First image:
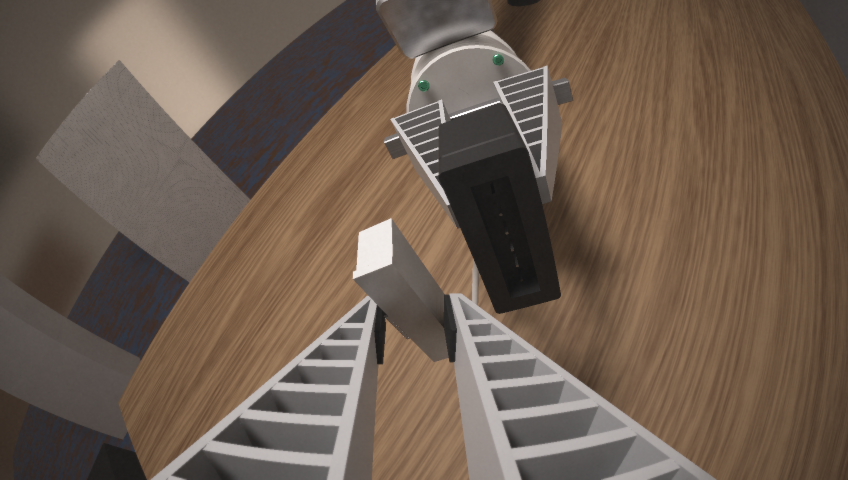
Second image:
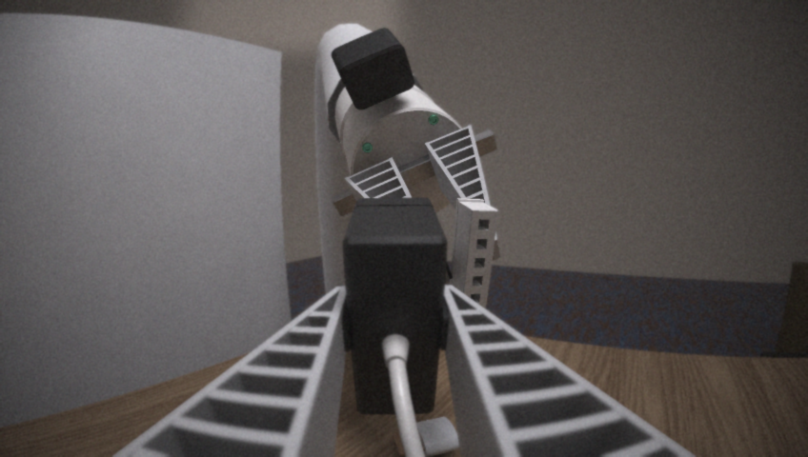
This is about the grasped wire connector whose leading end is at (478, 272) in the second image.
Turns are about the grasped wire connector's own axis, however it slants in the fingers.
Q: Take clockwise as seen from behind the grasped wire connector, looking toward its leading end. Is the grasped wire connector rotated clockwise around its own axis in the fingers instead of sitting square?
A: no
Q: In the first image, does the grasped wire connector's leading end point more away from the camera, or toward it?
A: away
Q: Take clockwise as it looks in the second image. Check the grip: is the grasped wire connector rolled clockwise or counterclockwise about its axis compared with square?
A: clockwise
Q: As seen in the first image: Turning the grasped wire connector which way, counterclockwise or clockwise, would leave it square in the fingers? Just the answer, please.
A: clockwise
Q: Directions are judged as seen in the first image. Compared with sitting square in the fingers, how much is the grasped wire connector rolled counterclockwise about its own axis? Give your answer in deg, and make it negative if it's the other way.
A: +25
